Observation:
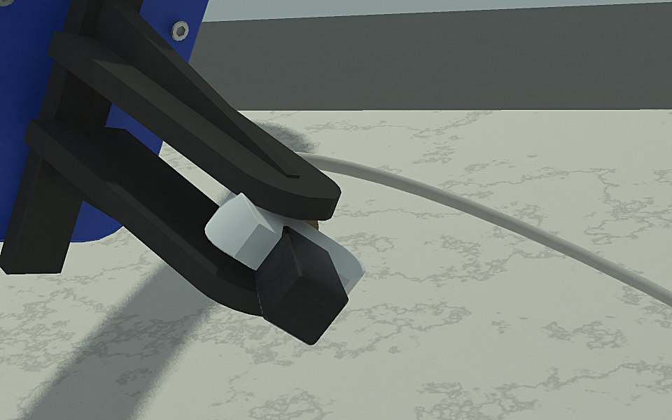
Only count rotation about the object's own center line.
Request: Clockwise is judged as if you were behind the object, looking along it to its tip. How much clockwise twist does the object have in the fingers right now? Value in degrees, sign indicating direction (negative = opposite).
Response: -17
